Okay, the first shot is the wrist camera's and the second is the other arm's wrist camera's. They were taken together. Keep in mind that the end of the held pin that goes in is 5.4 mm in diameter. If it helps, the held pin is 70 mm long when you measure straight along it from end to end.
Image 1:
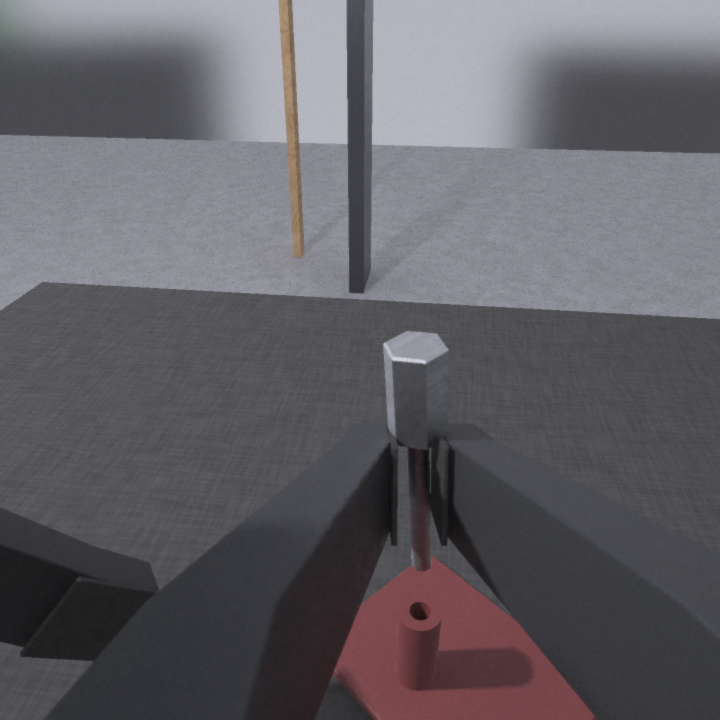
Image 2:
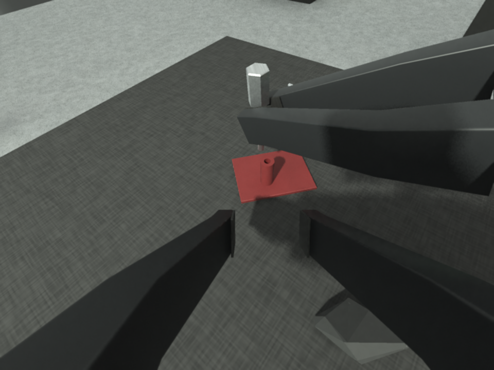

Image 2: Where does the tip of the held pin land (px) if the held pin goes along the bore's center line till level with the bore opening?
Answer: (261, 158)
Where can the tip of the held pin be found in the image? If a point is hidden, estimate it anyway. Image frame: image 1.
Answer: (421, 564)
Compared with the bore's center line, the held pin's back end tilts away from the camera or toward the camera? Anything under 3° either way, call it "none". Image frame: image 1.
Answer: none
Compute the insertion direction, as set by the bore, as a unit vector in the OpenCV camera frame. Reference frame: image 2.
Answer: [0.05, 0.60, 0.80]
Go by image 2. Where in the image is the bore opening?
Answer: (267, 161)
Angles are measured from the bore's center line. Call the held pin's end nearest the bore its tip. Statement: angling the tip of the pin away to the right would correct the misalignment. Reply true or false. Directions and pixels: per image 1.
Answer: false
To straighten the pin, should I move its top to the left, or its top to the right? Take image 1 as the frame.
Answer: Top to the right
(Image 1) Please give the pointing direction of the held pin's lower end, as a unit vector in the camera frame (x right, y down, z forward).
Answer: [0.07, 0.86, 0.51]
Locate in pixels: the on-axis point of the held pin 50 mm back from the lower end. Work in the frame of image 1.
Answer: (417, 419)
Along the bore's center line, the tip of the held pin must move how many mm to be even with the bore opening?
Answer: 11.1 mm
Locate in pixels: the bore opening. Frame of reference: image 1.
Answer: (419, 611)
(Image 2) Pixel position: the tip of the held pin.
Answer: (261, 148)
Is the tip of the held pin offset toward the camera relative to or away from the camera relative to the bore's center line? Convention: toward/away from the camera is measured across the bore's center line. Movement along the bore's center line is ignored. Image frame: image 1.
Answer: away
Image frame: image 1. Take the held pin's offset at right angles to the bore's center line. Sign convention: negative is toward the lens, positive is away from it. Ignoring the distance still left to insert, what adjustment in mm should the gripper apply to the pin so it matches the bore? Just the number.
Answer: -6.5
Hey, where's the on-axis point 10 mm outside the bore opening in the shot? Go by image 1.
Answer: (421, 587)
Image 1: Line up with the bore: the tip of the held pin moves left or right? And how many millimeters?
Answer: right, 0.5 mm
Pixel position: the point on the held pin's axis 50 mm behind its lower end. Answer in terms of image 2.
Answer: (258, 97)
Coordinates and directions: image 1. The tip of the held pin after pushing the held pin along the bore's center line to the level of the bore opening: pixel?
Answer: (419, 591)
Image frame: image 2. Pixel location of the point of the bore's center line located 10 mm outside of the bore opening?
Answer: (267, 152)
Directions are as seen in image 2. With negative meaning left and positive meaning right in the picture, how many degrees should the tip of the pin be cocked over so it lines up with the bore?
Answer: -2°
